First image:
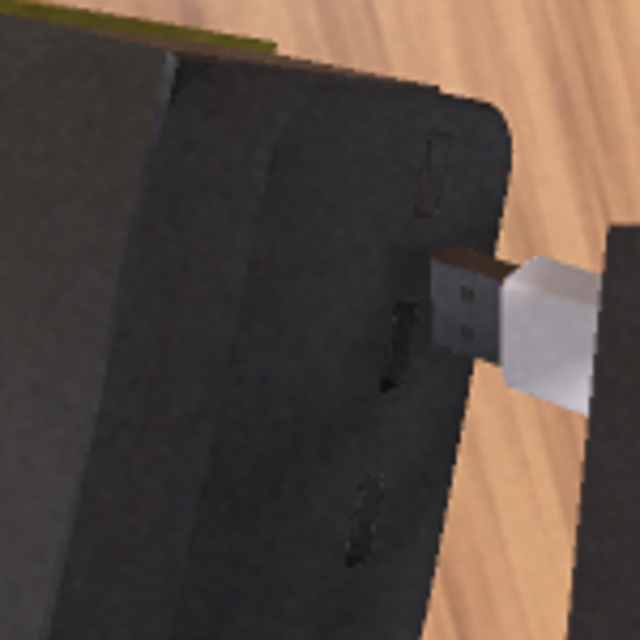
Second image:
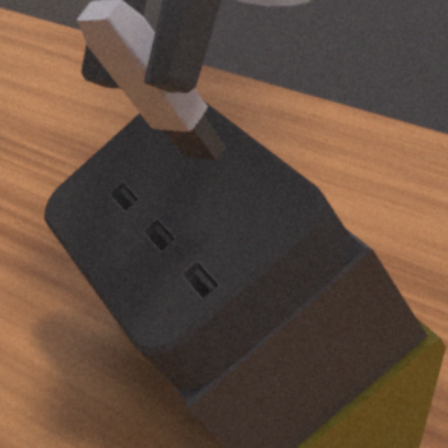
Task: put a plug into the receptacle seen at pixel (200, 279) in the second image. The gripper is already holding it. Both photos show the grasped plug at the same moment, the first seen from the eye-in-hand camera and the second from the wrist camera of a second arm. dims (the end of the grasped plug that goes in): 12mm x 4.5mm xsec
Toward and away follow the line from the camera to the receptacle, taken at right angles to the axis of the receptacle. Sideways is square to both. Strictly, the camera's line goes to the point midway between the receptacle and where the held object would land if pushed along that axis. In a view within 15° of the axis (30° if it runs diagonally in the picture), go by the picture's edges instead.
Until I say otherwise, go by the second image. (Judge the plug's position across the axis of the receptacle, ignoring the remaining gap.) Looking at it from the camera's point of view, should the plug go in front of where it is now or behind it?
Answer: front
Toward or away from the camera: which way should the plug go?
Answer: Toward the camera
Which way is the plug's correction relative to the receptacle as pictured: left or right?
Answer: Left
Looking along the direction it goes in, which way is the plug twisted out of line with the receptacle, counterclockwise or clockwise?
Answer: It's twisted 22° counterclockwise out of line.
